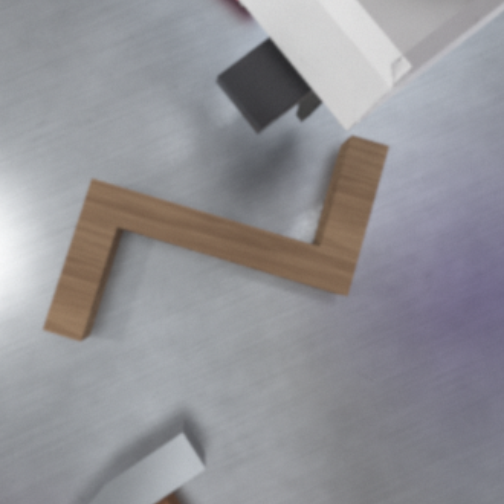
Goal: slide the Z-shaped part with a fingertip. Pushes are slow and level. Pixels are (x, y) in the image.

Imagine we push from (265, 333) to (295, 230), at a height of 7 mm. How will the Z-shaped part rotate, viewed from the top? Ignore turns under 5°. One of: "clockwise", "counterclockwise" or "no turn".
counterclockwise
